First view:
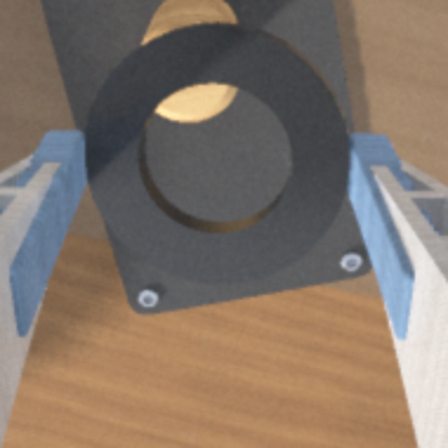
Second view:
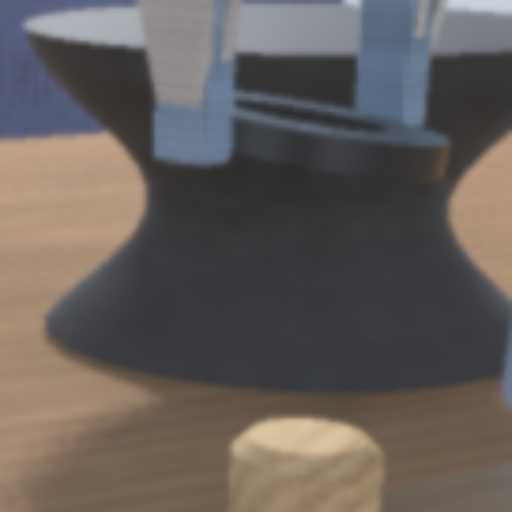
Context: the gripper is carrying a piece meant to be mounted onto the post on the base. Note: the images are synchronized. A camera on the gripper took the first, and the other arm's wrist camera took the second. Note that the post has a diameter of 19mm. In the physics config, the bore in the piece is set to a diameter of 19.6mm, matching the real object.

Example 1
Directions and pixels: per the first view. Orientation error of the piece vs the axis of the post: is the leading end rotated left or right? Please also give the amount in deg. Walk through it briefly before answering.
Leading end at (218, 151)
10 mm back along its center line: (207, 173)
If it were straight, that would be at (217, 182)
The difference has a component of 10.7 px left
At about 8.42 px/mm, that's 10.7 / 8.42 = 1.3 mm
Its rear end leans asin(1.3 / 10) = 7° that way, so its leading end points right
So: Right, 7 degrees
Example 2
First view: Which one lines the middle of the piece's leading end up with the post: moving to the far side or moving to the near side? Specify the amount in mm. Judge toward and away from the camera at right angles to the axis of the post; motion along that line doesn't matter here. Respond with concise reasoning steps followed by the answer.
The first view: leading end at (218, 151), post at (187, 74)
The second view: leading end at (297, 151), post at (307, 436)
Let g be the gap along the axis, d the offset away from the first view's camera, and s the offset to the right in the first view
s ≈ 5.8 mm
In the first view it looks 9.2 mm out along the axis: 0.28 g + 0.96 d - 0.07 s = 9.2
In the second view it looks 34.1 mm out along the axis: 0.95 g + 0.19 d - 0.23 s = 34.1
Solving: g = 37.5 mm, d = -0.9 mm
So: Far side, 0.9 mm
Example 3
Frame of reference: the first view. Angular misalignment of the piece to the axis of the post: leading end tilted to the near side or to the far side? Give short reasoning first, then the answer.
Leading end at (218, 151)
10 mm back along its center line: (207, 173)
If it were straight, that would be at (217, 182)
The difference has a component of 7.1 px to the near side
At about 7.74 px/mm, that's 7.1 / 7.74 = 0.9 mm
Its rear end leans asin(0.9 / 10) = 5° that way, so its leading end points to the far side
So: Far side
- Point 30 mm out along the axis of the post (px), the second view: (321, 204)
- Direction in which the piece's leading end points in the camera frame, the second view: [-0.15, 0.95, 0.28]
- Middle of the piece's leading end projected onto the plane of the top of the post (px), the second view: (280, 446)
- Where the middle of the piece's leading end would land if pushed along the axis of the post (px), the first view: (220, 74)
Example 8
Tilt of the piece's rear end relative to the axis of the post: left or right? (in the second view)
Right
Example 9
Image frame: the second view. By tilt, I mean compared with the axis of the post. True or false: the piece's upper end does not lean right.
false
